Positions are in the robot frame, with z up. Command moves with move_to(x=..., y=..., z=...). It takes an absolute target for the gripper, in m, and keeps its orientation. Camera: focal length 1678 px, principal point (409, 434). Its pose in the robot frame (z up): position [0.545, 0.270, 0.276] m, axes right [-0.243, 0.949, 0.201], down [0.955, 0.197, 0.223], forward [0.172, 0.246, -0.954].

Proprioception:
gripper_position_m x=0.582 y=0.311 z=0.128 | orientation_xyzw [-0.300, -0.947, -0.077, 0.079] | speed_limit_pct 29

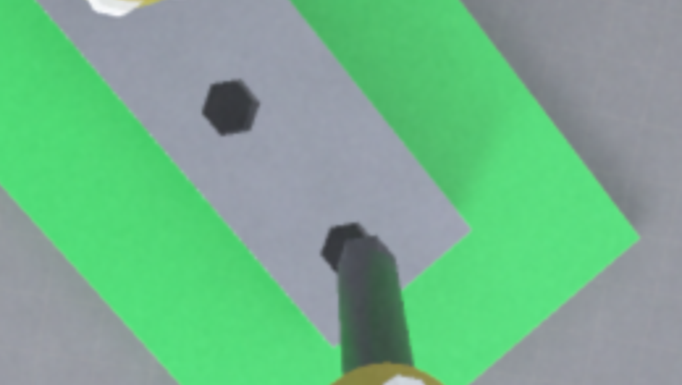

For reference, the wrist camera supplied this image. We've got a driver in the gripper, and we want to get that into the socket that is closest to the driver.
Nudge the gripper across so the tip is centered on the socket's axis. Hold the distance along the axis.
move_to(x=0.582, y=0.311, z=0.128)
